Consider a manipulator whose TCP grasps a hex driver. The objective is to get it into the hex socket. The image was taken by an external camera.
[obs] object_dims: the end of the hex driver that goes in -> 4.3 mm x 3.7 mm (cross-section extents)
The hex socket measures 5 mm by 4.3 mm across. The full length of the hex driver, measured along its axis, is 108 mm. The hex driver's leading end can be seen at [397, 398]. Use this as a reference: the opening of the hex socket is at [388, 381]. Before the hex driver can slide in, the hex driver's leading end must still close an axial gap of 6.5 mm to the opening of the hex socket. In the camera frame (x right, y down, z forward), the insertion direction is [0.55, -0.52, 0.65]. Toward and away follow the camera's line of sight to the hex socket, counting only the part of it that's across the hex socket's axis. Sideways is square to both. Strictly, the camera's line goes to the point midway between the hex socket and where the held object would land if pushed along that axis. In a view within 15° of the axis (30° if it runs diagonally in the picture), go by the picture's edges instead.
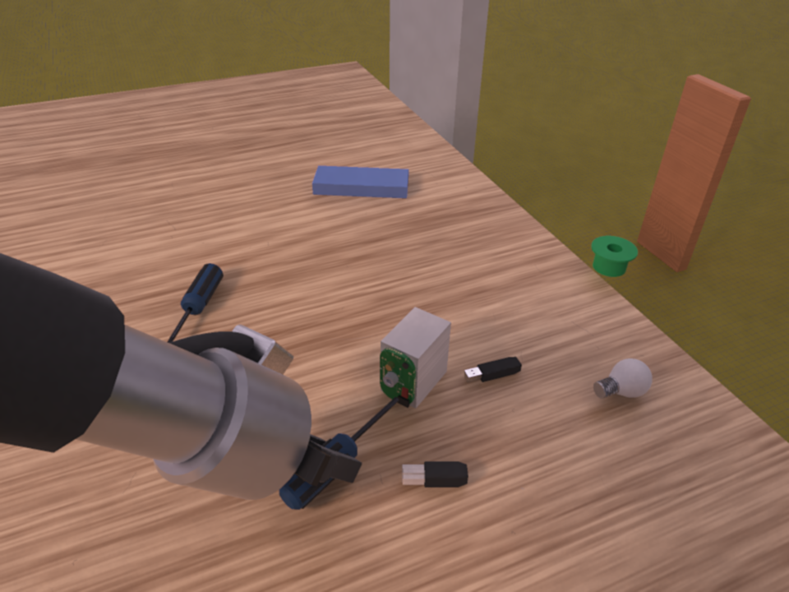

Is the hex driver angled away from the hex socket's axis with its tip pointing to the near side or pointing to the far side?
Near side
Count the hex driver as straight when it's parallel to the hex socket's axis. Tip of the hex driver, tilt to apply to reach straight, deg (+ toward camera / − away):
-7°
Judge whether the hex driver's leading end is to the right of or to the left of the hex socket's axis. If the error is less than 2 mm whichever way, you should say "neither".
Right
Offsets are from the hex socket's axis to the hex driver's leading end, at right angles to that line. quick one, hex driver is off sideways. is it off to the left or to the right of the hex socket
to the right
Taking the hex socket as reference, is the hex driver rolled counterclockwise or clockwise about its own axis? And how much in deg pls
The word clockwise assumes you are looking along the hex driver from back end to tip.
Hard to tell from this view: somewhere between 41° clockwise and 30° counterclockwise. A closer look or another angle would help.
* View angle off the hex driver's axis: 63°
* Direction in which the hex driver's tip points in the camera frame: [0.66, -0.52, 0.54]
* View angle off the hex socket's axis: 55°
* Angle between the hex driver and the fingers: 56°
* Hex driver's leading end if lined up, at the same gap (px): [383, 387]
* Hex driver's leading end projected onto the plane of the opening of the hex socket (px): [401, 393]
